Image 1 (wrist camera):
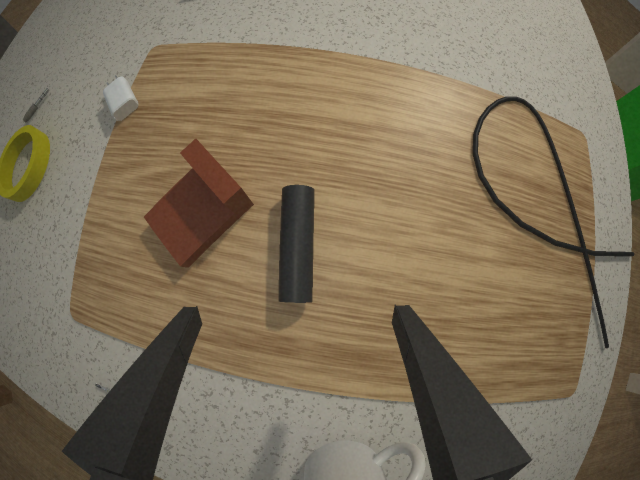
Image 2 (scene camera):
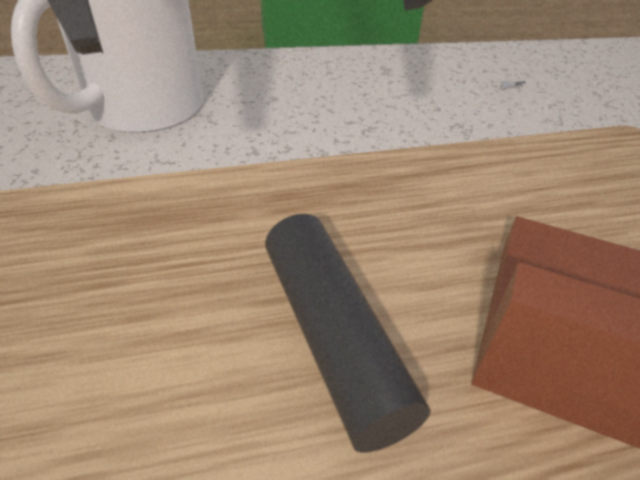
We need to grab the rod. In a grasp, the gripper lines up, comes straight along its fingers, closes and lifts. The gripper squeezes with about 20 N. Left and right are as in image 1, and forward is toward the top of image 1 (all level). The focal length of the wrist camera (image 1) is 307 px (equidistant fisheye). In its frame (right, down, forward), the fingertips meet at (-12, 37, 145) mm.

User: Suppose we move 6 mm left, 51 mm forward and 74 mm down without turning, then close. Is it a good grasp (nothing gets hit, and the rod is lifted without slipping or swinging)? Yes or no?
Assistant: No

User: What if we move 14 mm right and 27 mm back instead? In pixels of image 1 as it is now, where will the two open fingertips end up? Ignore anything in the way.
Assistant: (226, 368) and (417, 364)

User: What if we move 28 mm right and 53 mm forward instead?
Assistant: (255, 210) and (441, 209)

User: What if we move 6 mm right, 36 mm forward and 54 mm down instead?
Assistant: (237, 254) and (380, 252)

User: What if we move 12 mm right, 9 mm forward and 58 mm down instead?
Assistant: (246, 294) and (389, 292)
